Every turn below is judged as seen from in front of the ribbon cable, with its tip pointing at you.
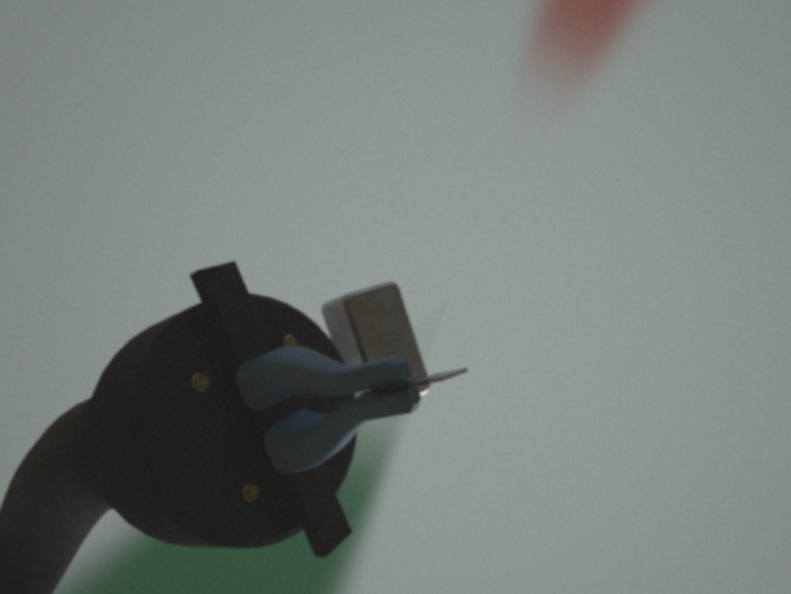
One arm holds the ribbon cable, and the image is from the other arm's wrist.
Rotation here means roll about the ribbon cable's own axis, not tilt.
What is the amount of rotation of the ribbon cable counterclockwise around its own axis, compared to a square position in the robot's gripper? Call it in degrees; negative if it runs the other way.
-10.6
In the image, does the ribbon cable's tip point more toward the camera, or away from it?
Toward
